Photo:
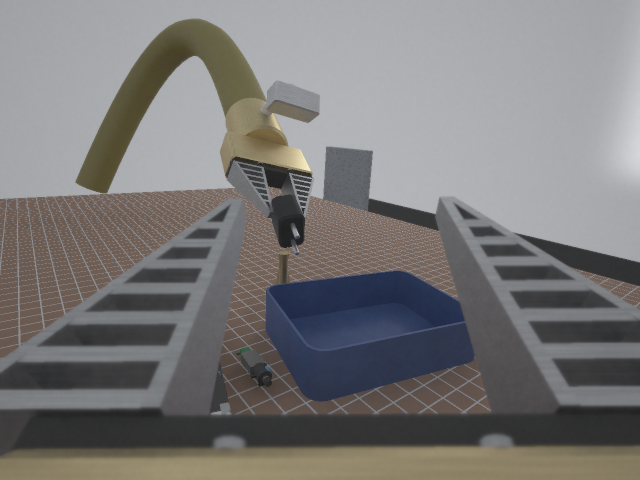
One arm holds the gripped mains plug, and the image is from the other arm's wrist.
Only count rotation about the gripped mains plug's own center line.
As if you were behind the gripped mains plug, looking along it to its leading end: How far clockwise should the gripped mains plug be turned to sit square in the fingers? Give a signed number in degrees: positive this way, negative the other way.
-22
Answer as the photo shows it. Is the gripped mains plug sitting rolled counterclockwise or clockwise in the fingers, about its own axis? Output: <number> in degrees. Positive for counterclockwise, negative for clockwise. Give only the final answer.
22
